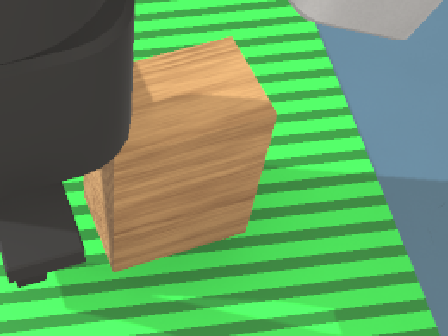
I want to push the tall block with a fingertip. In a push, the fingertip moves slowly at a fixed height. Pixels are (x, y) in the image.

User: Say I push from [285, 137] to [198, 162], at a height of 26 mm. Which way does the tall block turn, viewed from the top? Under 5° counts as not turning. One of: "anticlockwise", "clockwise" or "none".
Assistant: none
